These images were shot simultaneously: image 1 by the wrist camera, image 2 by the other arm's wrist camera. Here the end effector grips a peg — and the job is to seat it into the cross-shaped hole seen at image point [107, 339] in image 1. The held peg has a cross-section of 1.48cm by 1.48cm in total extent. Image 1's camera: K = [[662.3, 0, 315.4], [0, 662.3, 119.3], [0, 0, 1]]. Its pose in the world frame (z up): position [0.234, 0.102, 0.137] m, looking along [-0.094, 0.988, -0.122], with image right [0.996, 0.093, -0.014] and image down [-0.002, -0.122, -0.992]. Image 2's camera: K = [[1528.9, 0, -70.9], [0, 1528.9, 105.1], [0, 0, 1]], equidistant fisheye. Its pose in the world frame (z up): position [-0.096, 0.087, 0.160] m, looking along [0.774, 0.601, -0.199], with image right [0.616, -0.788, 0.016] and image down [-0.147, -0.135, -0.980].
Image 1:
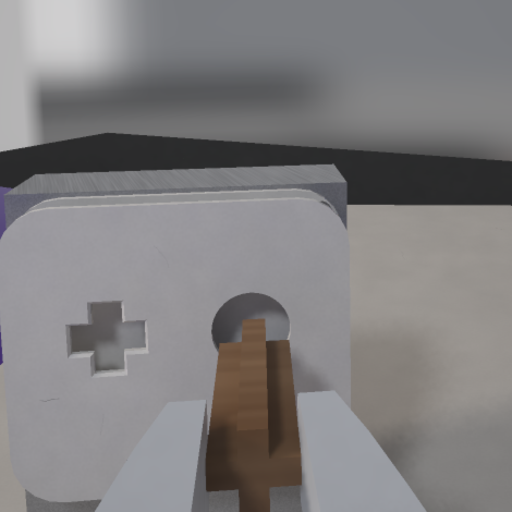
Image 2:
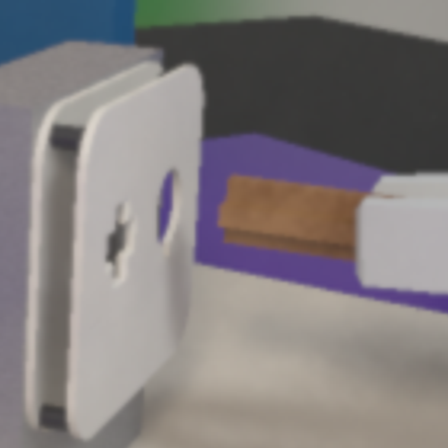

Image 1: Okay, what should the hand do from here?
Shift the peg 32.4 mm left and 9.2 mm farther from the camera. Then push it straight in.
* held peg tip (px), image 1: x=254, y=352
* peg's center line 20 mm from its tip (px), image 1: x=254, y=403
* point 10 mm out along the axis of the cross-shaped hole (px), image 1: x=98, y=359
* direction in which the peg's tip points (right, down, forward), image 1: [-0.09, -0.13, 0.99]
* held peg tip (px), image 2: x=228, y=208
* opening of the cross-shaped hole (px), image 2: x=121, y=243
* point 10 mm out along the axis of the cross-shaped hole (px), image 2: x=166, y=250
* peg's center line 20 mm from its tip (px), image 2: x=313, y=220
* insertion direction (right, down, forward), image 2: [-0.90, -0.10, 0.43]
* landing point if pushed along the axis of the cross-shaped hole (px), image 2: x=169, y=200
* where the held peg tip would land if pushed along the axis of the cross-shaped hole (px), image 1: x=253, y=324
